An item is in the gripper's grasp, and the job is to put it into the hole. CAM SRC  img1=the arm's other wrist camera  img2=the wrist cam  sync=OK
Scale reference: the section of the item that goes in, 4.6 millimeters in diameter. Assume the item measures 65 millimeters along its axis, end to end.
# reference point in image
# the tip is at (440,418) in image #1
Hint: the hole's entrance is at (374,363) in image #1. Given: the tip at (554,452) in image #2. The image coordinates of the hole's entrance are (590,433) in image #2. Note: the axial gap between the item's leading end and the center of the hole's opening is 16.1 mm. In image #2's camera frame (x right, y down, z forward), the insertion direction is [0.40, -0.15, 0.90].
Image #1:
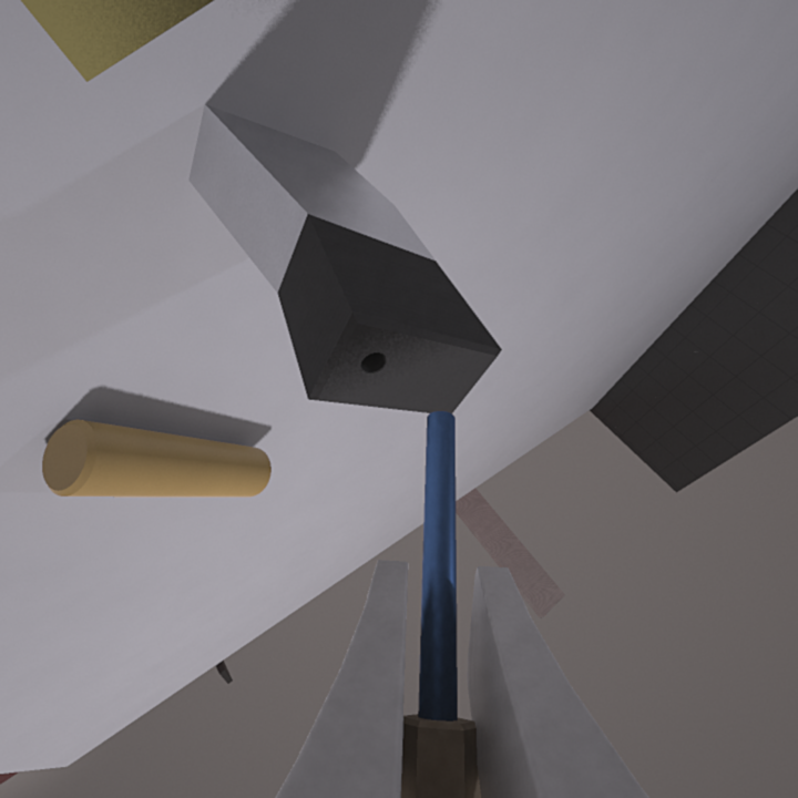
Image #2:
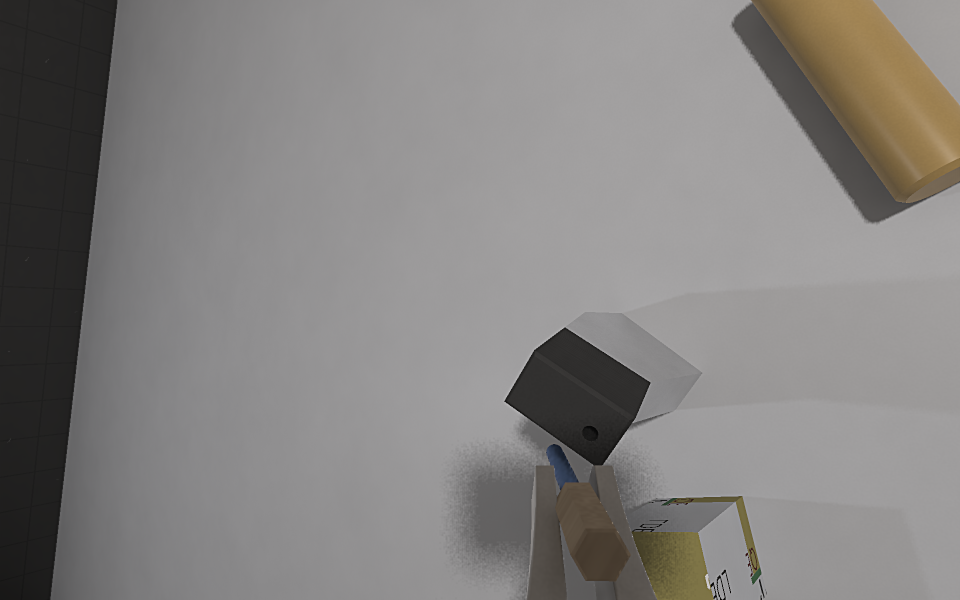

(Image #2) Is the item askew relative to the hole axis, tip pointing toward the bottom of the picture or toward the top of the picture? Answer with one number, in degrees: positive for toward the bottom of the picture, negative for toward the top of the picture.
10
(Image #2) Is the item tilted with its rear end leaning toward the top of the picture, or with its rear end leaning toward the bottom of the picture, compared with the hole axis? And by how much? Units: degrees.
up, 10 degrees
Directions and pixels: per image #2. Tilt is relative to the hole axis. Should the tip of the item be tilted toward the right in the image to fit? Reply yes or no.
yes
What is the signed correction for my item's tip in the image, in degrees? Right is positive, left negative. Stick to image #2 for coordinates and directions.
22°
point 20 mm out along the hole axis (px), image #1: (412,448)
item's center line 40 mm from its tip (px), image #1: (437,719)
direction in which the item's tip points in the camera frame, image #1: [0.06, -0.86, 0.51]
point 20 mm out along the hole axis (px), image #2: (573,461)
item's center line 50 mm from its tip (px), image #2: (585,521)
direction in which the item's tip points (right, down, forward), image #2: [0.02, 0.02, 1.00]
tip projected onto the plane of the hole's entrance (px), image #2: (569,431)
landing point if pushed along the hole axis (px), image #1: (407,354)
